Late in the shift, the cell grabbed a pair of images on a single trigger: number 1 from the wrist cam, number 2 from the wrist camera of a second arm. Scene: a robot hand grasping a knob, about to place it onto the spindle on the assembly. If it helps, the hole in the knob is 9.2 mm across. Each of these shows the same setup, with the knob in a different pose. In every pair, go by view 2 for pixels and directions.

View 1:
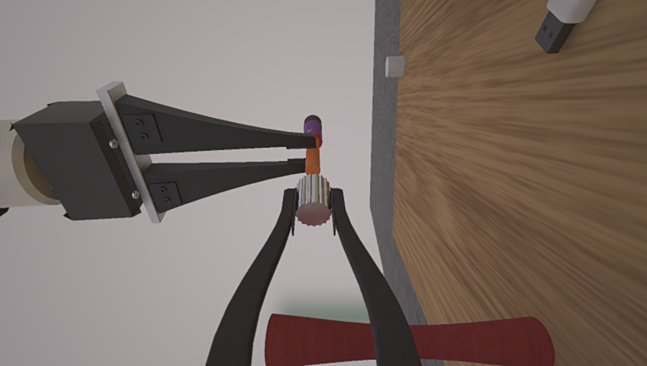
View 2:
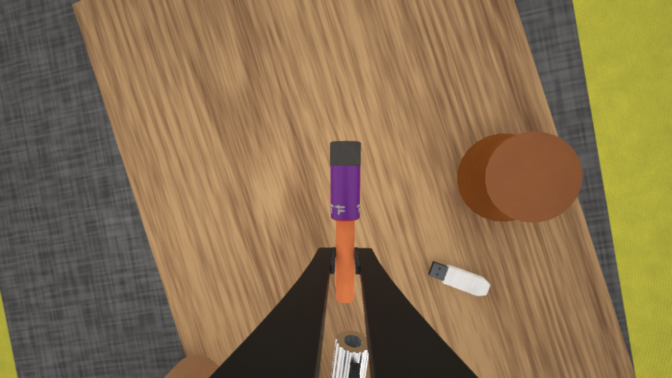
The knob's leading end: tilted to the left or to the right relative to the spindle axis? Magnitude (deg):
7° right
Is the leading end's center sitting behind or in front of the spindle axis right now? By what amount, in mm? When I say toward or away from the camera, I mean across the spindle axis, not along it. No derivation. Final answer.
0.4 mm behind
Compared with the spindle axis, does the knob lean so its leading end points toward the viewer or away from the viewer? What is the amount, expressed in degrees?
0°
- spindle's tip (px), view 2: (344, 298)
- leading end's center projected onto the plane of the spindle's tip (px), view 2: (353, 298)
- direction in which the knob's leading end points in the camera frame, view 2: [0.12, -0.99, -0.10]

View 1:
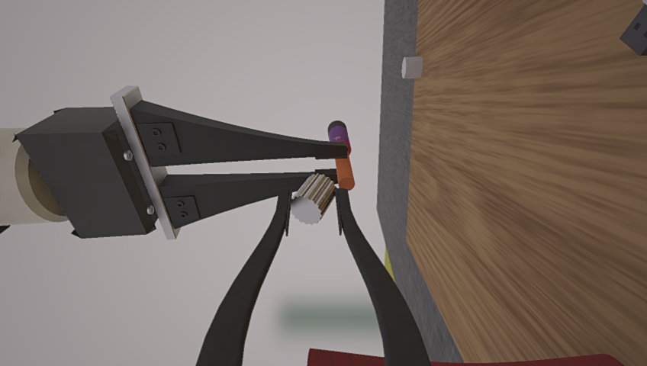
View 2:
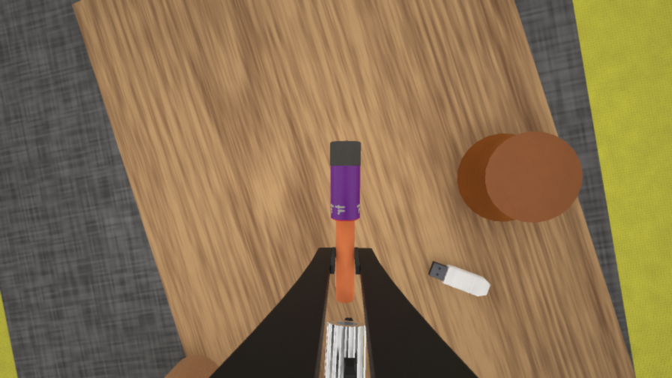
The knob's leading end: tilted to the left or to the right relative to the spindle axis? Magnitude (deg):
2° right
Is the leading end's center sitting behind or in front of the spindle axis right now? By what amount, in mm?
13.7 mm in front
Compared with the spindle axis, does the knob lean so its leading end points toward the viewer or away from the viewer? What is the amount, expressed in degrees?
24° away
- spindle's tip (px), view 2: (344, 298)
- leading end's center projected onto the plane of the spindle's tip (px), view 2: (346, 314)
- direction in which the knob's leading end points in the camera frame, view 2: [0.05, -0.95, 0.31]

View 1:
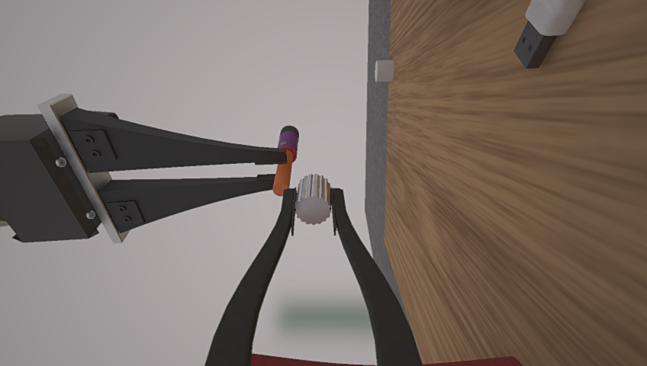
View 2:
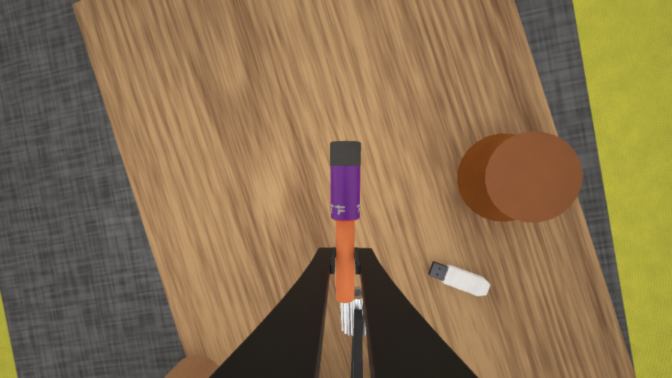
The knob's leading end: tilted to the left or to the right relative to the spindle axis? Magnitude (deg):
2° left
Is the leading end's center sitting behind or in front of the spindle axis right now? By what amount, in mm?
18.5 mm behind
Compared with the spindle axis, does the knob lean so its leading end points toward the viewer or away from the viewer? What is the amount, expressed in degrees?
2° away
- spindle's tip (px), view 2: (344, 298)
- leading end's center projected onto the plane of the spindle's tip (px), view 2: (355, 281)
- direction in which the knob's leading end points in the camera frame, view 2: [-0.03, -1.00, -0.06]

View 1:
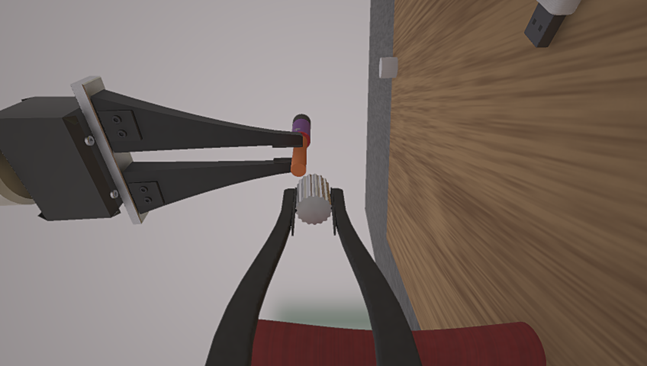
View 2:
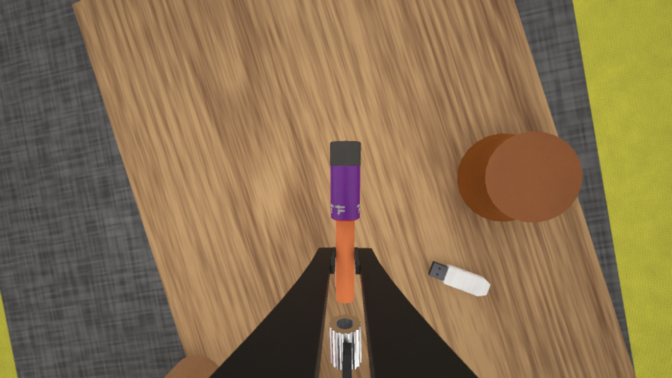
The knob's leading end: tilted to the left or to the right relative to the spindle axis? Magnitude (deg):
2° left
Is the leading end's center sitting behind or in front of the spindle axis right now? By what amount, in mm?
8.2 mm behind
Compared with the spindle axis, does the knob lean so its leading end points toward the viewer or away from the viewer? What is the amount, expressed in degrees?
1° toward
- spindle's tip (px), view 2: (344, 298)
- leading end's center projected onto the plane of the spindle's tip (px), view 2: (345, 290)
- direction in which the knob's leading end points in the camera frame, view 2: [-0.03, -0.99, -0.12]

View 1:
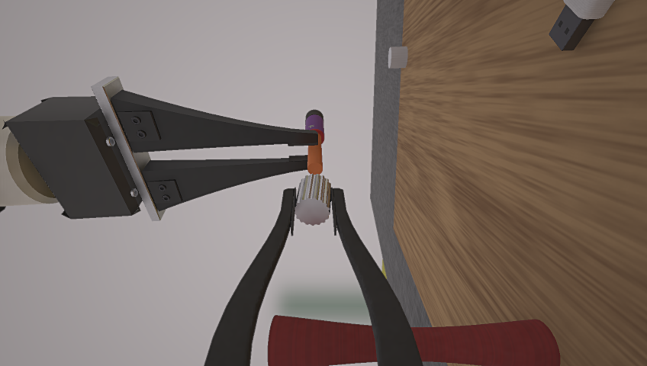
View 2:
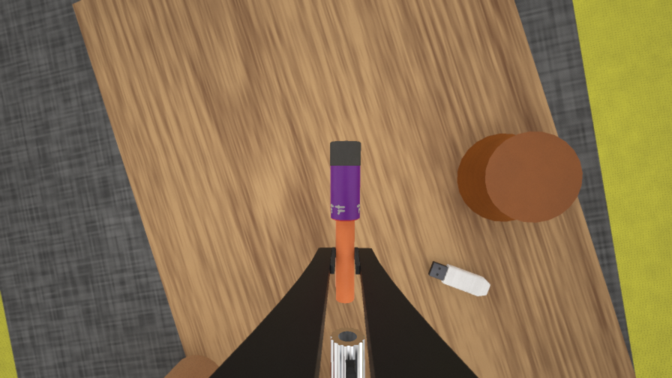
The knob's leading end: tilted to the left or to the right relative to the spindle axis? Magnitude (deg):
0°
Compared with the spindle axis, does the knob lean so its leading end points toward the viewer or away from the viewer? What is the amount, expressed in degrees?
5° away
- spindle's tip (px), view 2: (344, 298)
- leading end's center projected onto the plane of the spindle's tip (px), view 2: (347, 298)
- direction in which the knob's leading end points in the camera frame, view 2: [0.00, -1.00, -0.01]
